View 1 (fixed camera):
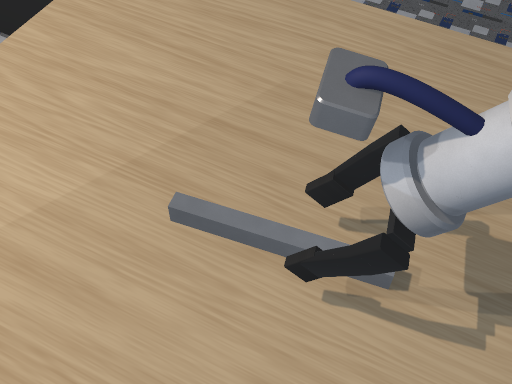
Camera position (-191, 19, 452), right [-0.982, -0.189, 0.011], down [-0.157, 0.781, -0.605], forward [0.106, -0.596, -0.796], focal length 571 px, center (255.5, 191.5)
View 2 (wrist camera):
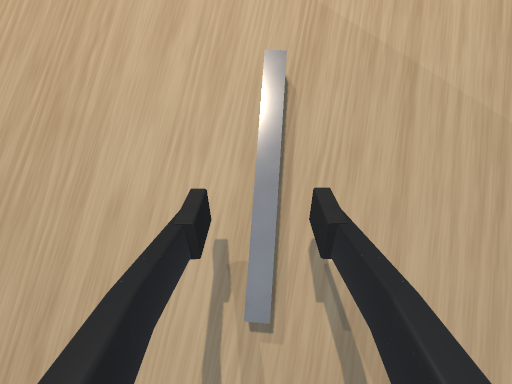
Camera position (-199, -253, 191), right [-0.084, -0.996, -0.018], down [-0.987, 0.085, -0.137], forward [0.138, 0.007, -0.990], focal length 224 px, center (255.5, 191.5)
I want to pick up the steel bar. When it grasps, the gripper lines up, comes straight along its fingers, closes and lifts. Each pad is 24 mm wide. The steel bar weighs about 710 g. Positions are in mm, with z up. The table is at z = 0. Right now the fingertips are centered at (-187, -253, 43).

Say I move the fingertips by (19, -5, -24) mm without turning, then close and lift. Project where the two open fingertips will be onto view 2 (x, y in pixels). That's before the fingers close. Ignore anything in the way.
(221, 183) and (307, 182)

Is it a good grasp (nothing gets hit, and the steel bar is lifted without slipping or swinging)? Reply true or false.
true

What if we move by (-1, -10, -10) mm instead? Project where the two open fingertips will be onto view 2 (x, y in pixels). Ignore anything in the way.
(227, 206) and (322, 205)

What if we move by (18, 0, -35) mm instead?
(217, 187) and (298, 186)

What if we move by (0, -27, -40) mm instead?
(252, 206) and (332, 205)
